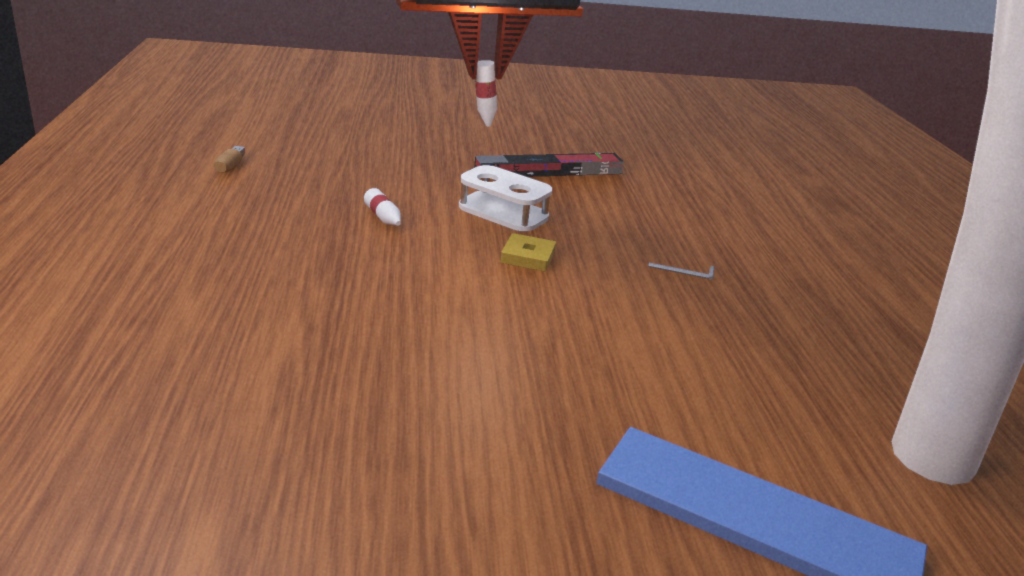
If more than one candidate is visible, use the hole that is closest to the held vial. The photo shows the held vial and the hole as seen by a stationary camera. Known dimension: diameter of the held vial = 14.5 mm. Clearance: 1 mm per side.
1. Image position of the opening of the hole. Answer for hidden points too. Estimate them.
[487, 177]
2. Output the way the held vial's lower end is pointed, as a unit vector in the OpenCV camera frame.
[0.06, 0.85, 0.52]
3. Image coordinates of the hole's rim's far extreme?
[488, 173]
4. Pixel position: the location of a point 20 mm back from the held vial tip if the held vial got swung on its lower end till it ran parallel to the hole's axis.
[490, 99]
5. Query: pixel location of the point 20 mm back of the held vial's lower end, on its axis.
[486, 99]
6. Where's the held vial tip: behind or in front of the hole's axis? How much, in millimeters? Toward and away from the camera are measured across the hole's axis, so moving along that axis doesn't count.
8.5 mm behind
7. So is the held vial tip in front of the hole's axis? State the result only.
no
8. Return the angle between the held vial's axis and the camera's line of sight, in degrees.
69
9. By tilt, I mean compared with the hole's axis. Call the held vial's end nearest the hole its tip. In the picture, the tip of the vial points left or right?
right
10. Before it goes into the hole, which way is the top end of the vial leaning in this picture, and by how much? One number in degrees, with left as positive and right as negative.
9°
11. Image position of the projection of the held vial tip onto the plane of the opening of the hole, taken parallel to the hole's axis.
[484, 173]
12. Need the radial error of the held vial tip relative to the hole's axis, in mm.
8.9
